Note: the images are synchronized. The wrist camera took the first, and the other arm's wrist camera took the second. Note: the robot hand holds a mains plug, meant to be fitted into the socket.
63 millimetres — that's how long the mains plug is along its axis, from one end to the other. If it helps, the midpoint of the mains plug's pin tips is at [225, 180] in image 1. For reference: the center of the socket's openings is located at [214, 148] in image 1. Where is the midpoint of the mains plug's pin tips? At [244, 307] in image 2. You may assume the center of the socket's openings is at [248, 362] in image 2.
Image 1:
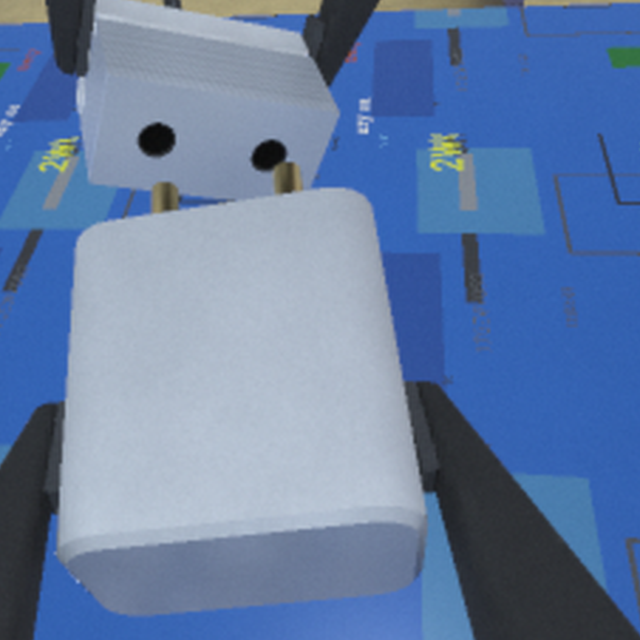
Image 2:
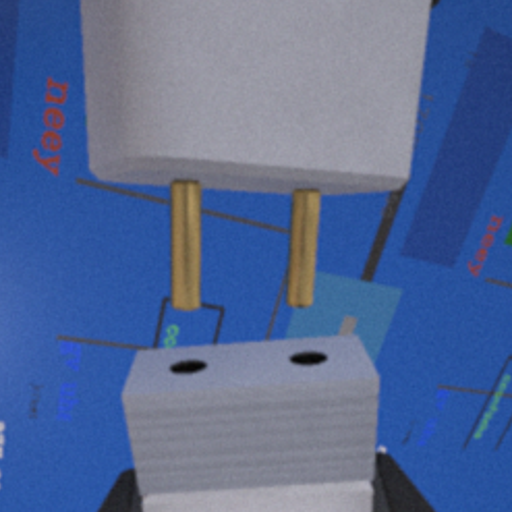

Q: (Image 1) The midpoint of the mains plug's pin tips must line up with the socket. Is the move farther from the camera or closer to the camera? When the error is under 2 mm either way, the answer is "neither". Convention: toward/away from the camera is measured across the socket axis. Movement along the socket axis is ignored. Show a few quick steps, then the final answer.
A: Image 1: tip at [225, 180], socket at [214, 148]
Image 2: tip at [244, 307], socket at [248, 362]
Let g be the gap along the axis, d the offset away from image 1's camera, and s the offset to the right in image 1
s ≈ 0.1 mm
In image 1 it looks 4.9 mm out along the axis: 0.57 g + 0.82 d = 4.9
In image 2 it looks 8.1 mm out along the axis: 0.93 g + 0.31 d - 0.19 s = 8.1
Solving: g = 8.8 mm, d = -0.1 mm
Answer: neither
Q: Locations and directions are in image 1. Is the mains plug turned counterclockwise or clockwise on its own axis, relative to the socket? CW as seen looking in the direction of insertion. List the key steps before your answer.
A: Across its tip, its midline runs from [151, 191] to [300, 168]
Matched to the socket, that would run from [151, 165] to [295, 193]
So it's rolled about 26° counterclockwise
Answer: Counterclockwise
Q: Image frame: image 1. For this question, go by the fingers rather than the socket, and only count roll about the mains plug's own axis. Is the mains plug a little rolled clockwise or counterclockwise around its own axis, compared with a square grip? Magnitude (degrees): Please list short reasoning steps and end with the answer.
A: Across its tip, its midline runs from [151, 191] to [300, 168]
Square in the fingers, that would run from [150, 184] to [300, 175]
So it's rolled about 7° counterclockwise
Answer: Counterclockwise, 7°
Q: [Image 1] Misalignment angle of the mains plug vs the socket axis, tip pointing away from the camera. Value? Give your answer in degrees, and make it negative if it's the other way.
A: -6
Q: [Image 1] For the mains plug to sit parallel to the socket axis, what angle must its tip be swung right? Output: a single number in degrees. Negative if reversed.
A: -10
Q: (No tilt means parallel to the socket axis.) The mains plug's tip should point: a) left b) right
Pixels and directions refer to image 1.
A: a
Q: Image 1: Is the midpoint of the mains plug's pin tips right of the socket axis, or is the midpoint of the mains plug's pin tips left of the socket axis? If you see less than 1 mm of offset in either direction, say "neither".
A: neither
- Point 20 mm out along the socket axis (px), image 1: [239, 226]
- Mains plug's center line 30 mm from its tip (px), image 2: [253, 71]
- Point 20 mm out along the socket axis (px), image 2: [239, 227]
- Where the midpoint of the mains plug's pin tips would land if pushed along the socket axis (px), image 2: [248, 362]
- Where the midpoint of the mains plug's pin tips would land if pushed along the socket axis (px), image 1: [214, 147]
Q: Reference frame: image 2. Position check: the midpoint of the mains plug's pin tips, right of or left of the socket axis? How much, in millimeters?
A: 0.0 mm
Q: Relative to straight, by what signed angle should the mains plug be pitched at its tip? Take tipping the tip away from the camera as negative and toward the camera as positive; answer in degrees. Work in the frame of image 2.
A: -10°
